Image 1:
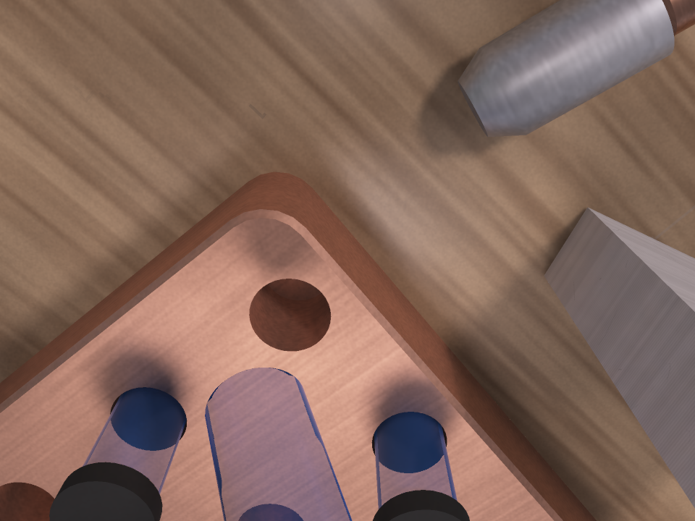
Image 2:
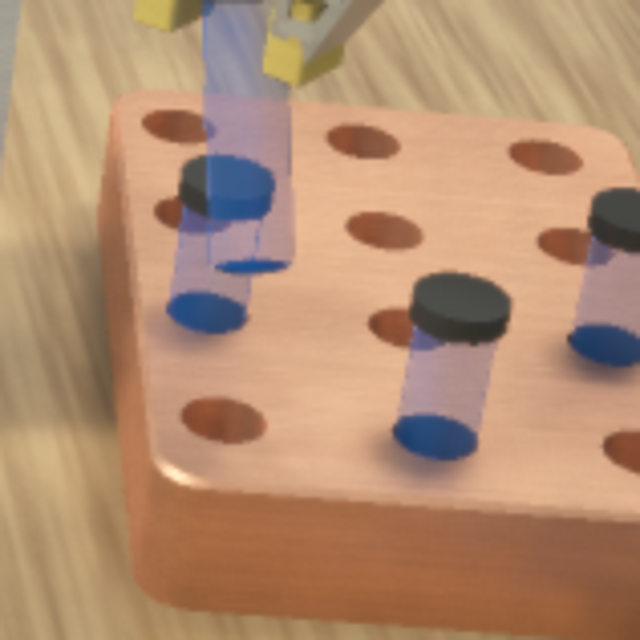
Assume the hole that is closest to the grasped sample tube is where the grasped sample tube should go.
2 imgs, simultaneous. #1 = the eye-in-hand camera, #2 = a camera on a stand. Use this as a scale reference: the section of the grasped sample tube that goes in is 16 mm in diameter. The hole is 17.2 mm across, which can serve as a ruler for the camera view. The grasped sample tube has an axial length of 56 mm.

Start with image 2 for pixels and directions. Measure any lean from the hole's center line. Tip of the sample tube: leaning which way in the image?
Right
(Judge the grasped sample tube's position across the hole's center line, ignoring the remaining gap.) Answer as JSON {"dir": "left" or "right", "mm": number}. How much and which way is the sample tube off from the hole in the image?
{"dir": "right", "mm": 1}
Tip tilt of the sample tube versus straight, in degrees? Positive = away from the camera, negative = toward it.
-16°
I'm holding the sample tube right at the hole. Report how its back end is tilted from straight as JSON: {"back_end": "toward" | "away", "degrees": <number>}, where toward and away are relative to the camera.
{"back_end": "away", "degrees": 16}
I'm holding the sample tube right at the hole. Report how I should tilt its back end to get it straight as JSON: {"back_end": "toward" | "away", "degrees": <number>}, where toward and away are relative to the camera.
{"back_end": "toward", "degrees": 16}
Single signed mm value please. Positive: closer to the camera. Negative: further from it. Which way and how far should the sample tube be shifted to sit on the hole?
-4
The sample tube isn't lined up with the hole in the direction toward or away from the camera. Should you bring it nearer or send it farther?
Farther
